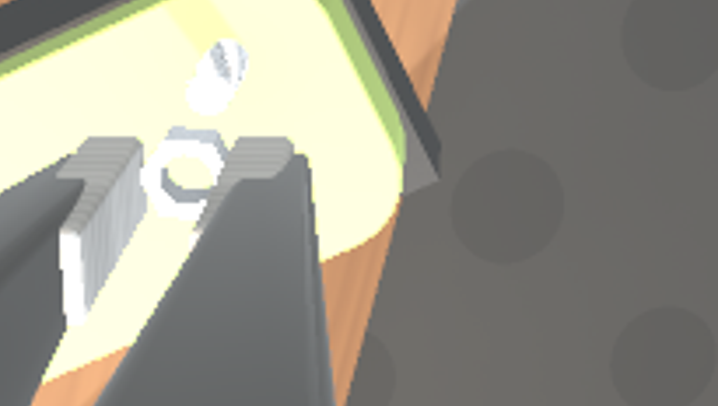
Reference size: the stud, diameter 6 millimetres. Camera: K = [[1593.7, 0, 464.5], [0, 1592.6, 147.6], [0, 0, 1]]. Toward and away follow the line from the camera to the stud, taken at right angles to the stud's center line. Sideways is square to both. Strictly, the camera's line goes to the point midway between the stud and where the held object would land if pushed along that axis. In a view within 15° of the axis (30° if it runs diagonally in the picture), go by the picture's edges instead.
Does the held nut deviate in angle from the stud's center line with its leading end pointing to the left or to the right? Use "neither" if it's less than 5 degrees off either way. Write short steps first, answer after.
Leading end at (193, 164)
10 mm back along its center line: (179, 195)
If it were straight, that would be at (179, 192)
The difference has a component of 2.0 px to the right
At about 8.94 px/mm, that's 2.0 / 8.94 = 0.2 mm
Its rear end leans asin(0.2 / 10) = 1° that way, so its leading end points to the left
Final answer: neither
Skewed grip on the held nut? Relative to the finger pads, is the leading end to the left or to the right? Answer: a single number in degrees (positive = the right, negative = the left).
0
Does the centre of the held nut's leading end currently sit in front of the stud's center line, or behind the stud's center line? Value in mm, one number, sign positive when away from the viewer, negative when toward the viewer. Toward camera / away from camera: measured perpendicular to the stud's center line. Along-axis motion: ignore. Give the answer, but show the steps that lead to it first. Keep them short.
Leading end at (193, 164), stud at (208, 94)
Gap along the axis ≈ 15.7 mm
Pushed straight on, it lands at (213, 126)
Its miss has a component of 26.7 px away from the viewer
Scale that way ≈ 7.42 px/mm
Offset = 26.7 / 7.42 = 3.6 mm
Final answer: 3.6
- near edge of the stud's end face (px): (218, 74)
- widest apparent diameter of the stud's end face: 46 px
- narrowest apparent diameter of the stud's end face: 43 px
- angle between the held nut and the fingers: 3 degrees
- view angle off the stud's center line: 18 degrees
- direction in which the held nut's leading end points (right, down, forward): [-0.01, -0.34, 0.94]
